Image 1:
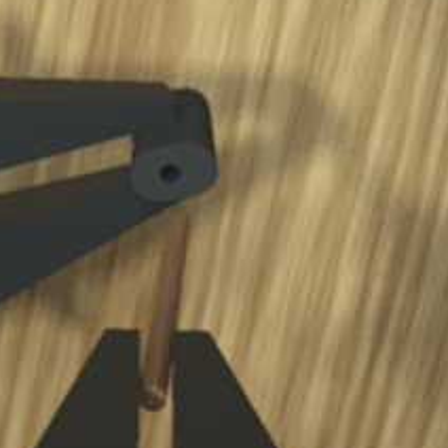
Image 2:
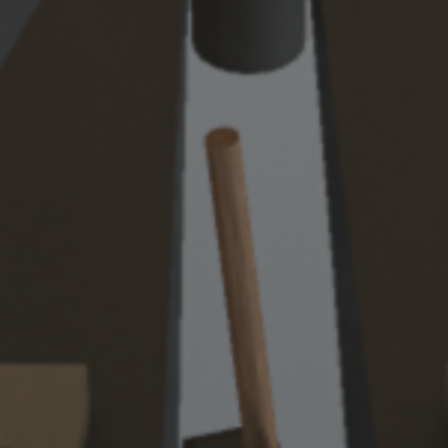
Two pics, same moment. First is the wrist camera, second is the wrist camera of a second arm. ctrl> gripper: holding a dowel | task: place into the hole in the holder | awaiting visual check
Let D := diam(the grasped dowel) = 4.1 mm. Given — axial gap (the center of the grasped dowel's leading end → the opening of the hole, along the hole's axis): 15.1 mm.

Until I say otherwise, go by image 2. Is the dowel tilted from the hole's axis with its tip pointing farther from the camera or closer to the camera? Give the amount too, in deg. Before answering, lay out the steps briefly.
Tip at (222, 137)
30 mm back along its center line: (251, 366)
If it were straight, that would be at (225, 353)
The difference has a component of 15.1 px closer to the camera
At about 6.89 px/mm, that's 15.1 / 6.89 = 2.2 mm
Its rear end leans asin(2.2 / 30) = 4° that way, so its tip points farther from the camera
Final answer: 4 degrees farther

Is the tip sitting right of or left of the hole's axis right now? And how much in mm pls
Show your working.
Tip at (222, 137), hole at (247, 27)
Gap along the axis ≈ 15.1 mm
Pushed straight in, it lands at (220, 22)
Its miss has a component of 27.2 px left
Scale that way ≈ 8.85 px/mm
Offset = 27.2 / 8.85 = 3.1 mm
Final answer: 3.1 mm left

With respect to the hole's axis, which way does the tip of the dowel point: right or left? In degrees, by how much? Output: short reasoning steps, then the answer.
Tip at (222, 137)
30 mm back along its center line: (251, 366)
If it were straight, that would be at (225, 353)
The difference has a component of 25.3 px right
At about 8.32 px/mm, that's 25.3 / 8.32 = 3.0 mm
Its rear end leans asin(3.0 / 30) = 6° that way, so its tip points left
Final answer: 6 degrees left
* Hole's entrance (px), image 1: (171, 174)
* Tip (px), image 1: (180, 221)
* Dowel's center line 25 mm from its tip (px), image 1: (170, 282)
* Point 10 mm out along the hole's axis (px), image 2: (248, 104)
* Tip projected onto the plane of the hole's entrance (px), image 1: (178, 186)

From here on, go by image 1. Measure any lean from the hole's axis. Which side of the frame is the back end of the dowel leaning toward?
Left

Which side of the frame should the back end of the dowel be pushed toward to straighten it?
Right
